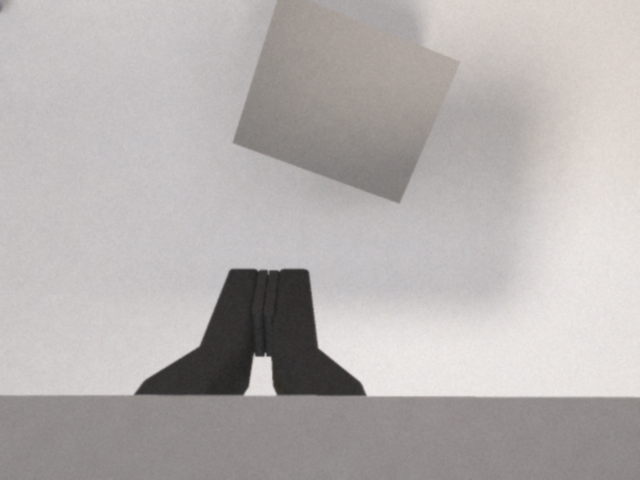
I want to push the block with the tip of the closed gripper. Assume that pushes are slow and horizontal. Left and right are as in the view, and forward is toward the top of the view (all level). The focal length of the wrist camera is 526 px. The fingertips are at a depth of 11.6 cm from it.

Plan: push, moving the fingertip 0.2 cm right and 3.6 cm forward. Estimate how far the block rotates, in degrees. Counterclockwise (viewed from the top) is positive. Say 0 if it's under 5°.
-20
